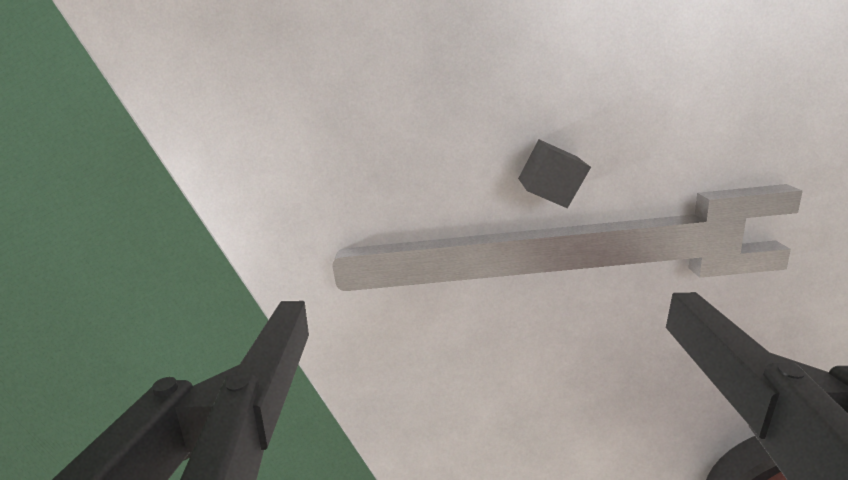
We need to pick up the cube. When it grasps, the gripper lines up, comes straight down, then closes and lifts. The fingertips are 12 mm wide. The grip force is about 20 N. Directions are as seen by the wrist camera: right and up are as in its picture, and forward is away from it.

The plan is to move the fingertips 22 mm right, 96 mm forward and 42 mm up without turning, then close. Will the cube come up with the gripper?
No.

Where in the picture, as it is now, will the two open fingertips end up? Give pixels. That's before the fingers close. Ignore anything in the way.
[400, 199] and [615, 194]

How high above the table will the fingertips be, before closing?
4 mm
